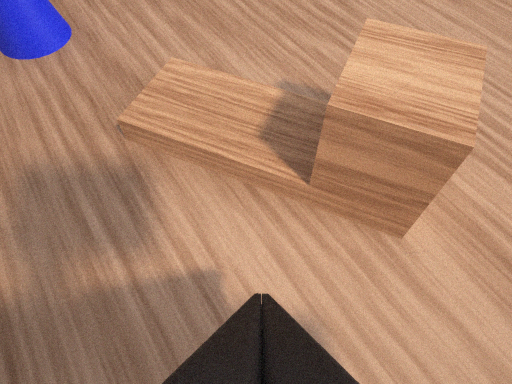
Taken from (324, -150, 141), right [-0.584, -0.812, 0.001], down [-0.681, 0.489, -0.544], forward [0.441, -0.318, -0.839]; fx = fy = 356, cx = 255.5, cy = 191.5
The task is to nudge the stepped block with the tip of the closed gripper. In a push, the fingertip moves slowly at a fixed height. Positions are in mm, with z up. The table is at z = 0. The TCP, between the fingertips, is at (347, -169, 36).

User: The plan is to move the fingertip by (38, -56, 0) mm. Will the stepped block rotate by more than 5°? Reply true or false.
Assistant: false
